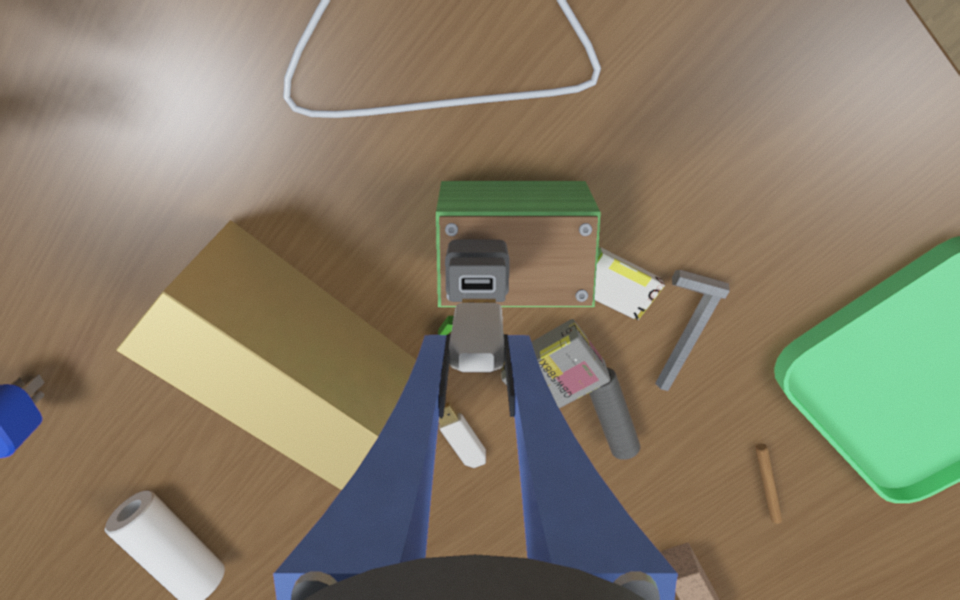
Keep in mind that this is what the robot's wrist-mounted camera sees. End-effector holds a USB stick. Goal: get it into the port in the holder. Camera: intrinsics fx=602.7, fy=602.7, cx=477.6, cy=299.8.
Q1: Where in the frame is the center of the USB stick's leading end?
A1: [479, 304]
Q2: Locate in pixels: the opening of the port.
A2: [477, 284]
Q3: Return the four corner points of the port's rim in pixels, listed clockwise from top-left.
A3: [461, 277], [493, 277], [493, 290], [461, 290]
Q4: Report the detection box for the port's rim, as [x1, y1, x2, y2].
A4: [461, 277, 493, 290]
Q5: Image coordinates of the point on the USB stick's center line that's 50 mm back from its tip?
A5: [476, 358]
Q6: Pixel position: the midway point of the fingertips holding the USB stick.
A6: [477, 342]
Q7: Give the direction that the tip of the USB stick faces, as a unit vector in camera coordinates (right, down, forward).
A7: [0.02, -0.30, 0.96]
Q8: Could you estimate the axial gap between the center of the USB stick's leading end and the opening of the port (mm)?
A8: 24.3 mm
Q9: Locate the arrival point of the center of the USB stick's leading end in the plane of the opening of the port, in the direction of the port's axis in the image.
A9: [478, 284]
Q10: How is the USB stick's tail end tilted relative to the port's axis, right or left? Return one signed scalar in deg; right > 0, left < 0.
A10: -1
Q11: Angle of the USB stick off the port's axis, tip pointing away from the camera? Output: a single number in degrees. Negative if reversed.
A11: 1
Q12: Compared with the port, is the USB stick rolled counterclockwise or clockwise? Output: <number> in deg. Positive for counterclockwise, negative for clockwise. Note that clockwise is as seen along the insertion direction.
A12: 0
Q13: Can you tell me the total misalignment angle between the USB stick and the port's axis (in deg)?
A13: 2 deg
